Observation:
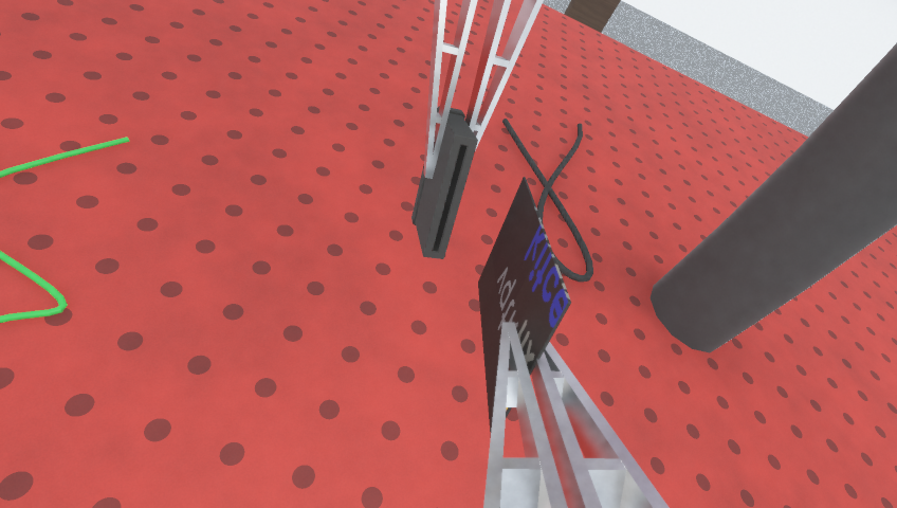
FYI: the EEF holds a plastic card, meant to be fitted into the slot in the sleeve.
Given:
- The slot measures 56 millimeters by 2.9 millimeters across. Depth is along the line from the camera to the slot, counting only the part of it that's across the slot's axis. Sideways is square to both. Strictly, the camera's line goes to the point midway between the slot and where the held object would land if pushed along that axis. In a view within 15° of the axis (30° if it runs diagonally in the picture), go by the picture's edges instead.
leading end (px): (500, 232)
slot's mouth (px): (448, 202)
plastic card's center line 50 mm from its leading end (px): (512, 301)
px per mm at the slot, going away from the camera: 1.9
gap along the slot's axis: 28.2 mm
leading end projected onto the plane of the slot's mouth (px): (484, 203)
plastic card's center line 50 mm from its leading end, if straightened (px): (538, 305)
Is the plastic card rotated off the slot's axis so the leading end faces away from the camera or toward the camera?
away
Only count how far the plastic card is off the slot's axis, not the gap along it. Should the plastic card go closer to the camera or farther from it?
Closer
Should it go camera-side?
Yes.
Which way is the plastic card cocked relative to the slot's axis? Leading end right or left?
right
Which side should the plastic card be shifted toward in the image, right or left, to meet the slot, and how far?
Left, 15.2 mm
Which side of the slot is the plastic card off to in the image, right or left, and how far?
Right, 15.2 mm
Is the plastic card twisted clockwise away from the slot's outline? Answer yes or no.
Yes
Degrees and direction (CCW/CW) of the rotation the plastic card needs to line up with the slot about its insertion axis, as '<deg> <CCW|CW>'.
4 CCW
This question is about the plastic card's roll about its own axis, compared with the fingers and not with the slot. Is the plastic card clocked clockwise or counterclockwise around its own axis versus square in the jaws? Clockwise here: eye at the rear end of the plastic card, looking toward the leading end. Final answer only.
clockwise
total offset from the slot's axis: 17.7 mm
